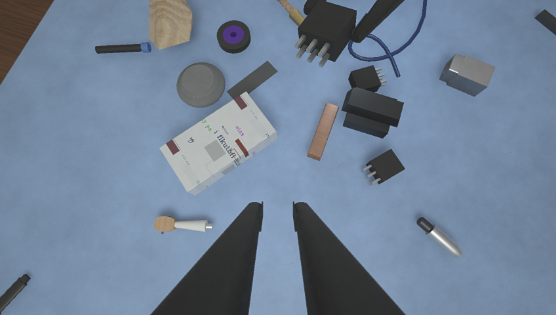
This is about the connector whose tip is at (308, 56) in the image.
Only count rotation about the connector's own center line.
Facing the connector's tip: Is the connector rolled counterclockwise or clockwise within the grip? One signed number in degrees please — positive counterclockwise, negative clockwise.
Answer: 14
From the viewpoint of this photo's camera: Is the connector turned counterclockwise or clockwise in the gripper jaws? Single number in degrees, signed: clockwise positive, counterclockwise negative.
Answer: -14
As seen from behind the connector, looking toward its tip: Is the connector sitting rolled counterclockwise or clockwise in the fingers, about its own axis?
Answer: Clockwise
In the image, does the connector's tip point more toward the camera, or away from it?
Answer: Toward
